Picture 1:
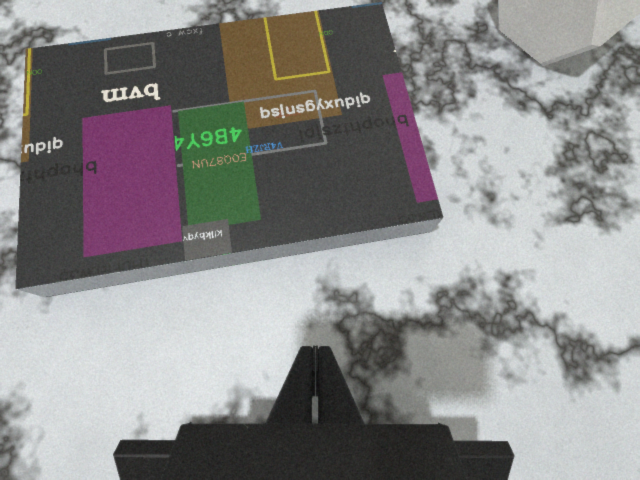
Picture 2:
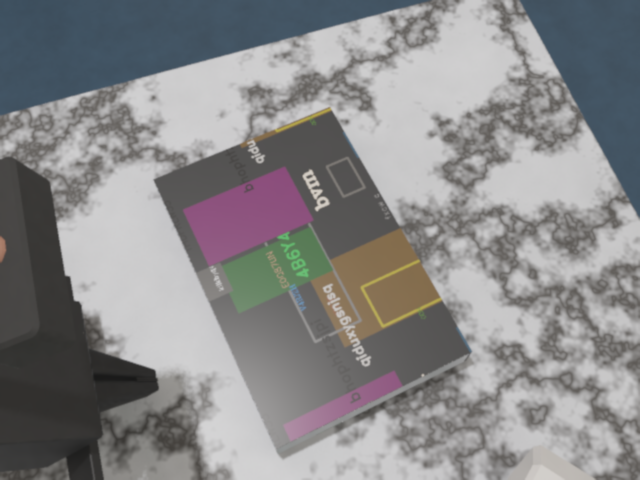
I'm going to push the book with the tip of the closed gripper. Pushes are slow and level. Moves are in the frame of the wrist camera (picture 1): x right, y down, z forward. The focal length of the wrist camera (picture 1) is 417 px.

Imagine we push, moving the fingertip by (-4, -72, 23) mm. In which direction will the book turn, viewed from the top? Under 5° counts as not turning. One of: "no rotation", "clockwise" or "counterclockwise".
counterclockwise
